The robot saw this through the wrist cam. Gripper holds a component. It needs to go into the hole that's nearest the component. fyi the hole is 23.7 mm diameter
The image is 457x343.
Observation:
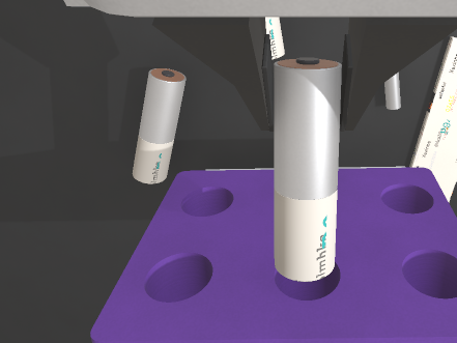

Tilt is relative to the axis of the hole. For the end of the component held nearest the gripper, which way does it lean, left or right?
right
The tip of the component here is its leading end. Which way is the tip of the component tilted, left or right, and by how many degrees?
Left, 2 degrees
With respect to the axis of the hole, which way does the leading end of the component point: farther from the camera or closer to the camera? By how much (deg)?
Closer, 7°
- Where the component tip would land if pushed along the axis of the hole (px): (304,278)
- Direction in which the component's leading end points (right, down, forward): [-0.02, 0.97, 0.24]
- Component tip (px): (304,262)
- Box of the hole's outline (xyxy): [274, 251, 340, 300]
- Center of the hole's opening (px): (307,273)
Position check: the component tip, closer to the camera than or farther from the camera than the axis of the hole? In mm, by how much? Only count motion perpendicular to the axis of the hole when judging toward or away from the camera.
Closer, 1.9 mm
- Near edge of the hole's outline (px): (307,300)
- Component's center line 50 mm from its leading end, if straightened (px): (301,132)
